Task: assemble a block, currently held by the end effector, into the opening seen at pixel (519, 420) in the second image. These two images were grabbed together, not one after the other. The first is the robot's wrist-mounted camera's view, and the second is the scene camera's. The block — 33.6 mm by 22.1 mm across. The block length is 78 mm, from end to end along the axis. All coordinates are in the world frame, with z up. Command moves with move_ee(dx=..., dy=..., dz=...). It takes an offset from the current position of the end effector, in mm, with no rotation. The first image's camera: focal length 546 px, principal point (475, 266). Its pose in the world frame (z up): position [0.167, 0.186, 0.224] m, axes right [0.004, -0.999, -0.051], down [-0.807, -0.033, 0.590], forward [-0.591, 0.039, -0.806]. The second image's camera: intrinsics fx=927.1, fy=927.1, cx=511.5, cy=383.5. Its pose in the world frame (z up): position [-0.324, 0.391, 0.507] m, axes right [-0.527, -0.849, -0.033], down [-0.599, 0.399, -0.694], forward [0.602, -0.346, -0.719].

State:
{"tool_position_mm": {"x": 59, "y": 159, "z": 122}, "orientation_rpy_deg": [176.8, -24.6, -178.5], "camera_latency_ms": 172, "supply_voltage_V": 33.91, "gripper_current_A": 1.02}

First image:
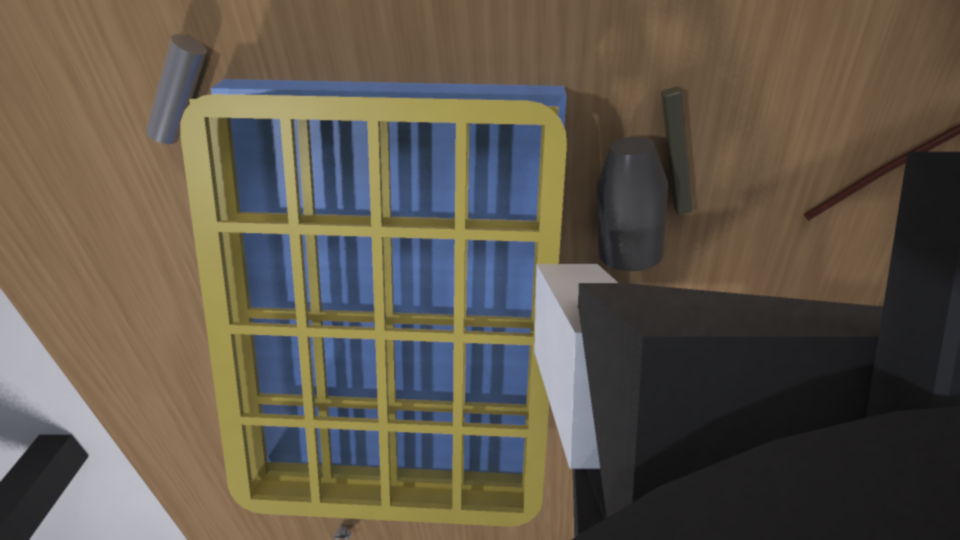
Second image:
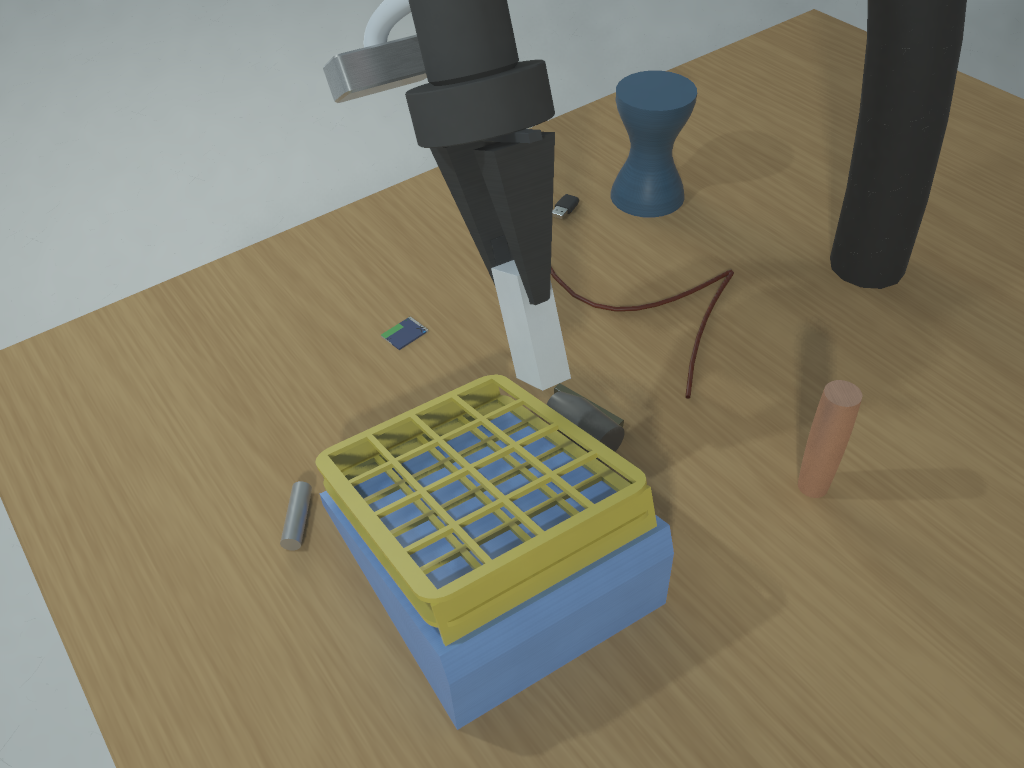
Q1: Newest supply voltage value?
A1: 33.91 V
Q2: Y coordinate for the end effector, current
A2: 159 mm
